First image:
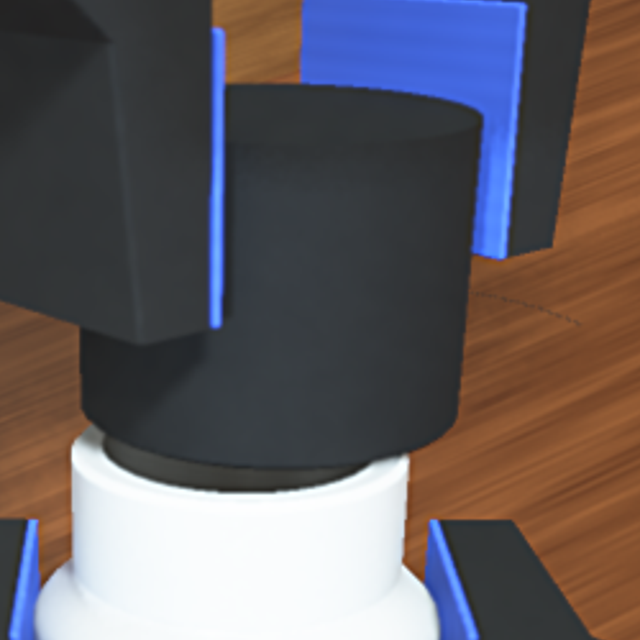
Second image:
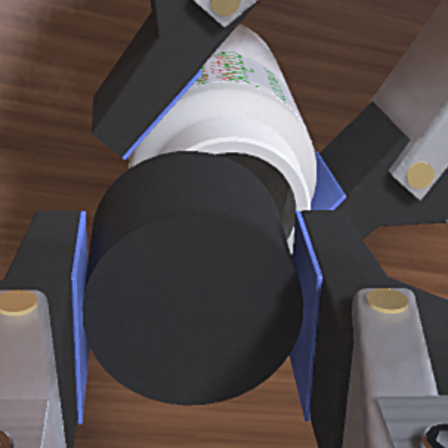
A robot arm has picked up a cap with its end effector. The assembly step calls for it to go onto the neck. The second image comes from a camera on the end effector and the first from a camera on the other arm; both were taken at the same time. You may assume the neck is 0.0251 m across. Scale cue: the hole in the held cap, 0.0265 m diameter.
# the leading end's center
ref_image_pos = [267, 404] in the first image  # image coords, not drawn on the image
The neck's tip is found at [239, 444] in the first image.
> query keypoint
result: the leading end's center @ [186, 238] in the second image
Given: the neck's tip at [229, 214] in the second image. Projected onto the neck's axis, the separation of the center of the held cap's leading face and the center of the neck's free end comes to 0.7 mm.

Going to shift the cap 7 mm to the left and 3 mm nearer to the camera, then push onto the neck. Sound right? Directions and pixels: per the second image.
Not yet. That move goes the wrong way. Move the cap 7 mm to the right and 3 mm nearer to the camera. Then guide it straight on.
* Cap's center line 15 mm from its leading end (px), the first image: [274, 213]
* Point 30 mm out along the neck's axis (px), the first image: [249, 21]
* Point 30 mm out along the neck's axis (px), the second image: [249, 319]
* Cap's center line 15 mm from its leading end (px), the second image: [190, 286]
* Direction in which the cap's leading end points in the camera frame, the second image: [-0.02, -0.41, 0.91]
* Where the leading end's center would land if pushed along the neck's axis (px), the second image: [186, 236]
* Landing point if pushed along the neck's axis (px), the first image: [267, 413]
